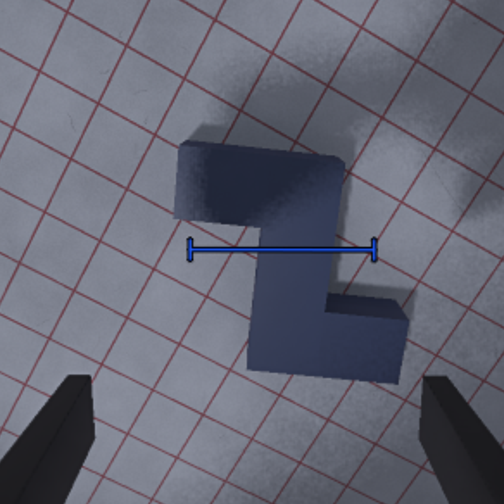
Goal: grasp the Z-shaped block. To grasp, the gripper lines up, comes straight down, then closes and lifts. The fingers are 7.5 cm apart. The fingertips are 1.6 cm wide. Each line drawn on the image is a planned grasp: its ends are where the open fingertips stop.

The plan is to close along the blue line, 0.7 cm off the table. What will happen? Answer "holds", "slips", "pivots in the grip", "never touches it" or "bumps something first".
holds
